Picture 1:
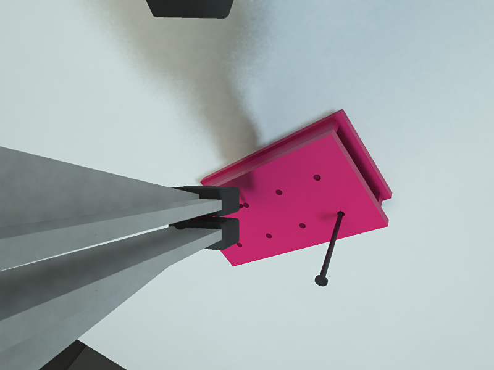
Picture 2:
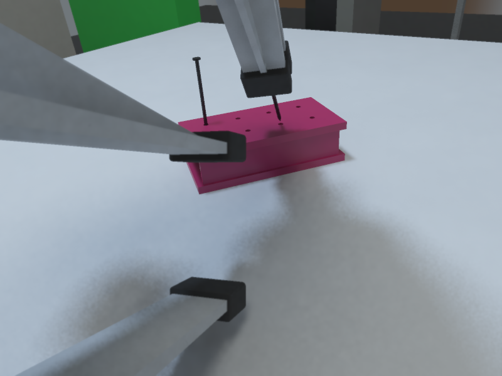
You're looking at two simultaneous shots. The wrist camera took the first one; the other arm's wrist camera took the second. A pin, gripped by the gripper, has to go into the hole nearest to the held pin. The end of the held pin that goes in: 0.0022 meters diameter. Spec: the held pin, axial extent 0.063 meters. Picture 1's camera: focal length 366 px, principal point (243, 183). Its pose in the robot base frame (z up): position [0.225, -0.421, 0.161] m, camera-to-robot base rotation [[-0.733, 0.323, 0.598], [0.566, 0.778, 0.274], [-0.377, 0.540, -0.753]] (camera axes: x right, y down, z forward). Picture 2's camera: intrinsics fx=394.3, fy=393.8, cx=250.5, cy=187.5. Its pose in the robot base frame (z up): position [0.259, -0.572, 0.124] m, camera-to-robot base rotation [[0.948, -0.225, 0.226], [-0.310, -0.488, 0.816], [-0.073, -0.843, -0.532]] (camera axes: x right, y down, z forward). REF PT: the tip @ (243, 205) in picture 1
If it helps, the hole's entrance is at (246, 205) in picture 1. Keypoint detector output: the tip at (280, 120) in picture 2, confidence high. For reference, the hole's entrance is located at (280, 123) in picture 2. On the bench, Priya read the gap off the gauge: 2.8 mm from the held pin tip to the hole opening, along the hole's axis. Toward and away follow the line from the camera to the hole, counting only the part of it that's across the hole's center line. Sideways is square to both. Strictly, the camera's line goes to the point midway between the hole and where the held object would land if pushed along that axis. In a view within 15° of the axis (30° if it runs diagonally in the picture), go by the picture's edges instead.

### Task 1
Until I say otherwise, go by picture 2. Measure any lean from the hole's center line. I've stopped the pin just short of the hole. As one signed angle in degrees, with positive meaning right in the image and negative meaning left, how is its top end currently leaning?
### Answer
-8°

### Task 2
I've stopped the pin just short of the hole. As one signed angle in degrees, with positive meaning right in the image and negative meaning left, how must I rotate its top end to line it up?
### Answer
8°

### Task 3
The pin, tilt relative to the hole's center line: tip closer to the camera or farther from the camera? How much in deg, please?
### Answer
farther, 31°

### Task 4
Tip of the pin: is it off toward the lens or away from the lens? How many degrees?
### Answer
Away from the lens, 31°

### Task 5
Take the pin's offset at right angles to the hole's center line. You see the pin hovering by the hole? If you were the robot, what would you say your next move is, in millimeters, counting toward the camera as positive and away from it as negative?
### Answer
-1.8 mm

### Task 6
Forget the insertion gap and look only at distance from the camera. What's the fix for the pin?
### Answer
Move it away from the camera.
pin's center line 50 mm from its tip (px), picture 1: (197, 217)
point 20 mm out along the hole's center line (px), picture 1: (230, 230)
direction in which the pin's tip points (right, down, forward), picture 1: [0.34, -0.03, 0.94]
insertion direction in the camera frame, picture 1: [0.38, -0.54, 0.75]
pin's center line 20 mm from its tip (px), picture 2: (274, 99)
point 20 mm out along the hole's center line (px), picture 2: (279, 92)
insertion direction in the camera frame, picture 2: [0.07, 0.84, 0.53]
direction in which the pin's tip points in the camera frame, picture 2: [0.22, 0.45, 0.87]
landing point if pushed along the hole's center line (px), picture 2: (280, 125)
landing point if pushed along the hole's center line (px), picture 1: (245, 202)

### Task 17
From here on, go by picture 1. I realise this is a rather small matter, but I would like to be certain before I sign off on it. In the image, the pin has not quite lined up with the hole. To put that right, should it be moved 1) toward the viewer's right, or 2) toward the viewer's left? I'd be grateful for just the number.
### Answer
1

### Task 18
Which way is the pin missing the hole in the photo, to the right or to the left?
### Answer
It's missing it to the left.
